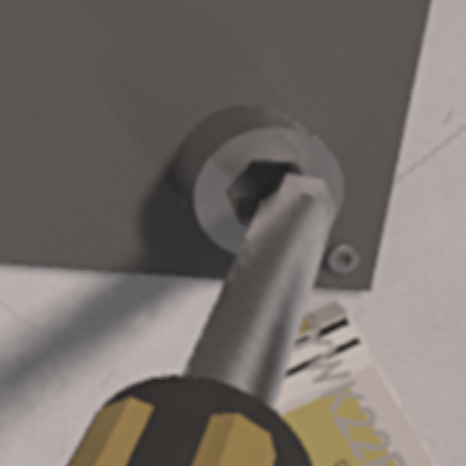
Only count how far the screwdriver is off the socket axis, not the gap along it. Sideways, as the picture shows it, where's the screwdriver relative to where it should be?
Too far right
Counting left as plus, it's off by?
-3.8 mm
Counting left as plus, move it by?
3.8 mm
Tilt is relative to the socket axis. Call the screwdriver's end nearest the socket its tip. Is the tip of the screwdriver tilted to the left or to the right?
The tip is tilted to the right.
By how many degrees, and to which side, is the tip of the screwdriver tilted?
23° to the right
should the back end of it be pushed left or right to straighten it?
right
